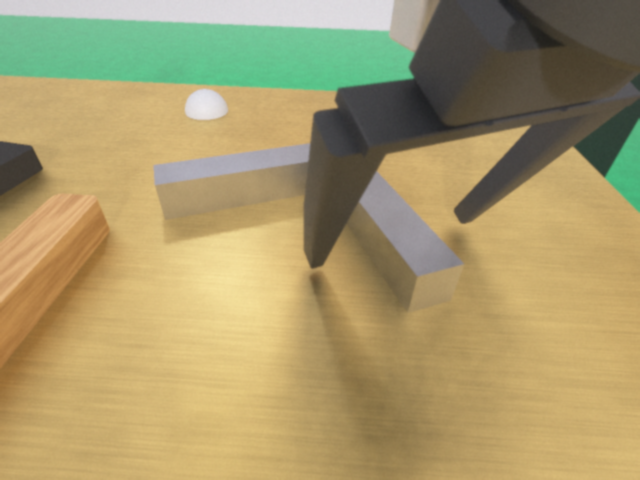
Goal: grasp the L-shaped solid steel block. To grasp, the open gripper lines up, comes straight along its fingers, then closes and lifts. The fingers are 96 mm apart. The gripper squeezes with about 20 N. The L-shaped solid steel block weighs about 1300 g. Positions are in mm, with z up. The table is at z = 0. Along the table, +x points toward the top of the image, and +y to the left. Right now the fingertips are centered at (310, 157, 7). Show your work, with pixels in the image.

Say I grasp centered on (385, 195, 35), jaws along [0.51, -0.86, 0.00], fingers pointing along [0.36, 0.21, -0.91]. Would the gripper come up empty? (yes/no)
Open fingertips: (265, 149) and (383, 122)
Their height above the table: 35 mm
Way in: clear.
Between the pads: nothing. They close 7 mm short of it.
Answer: yes
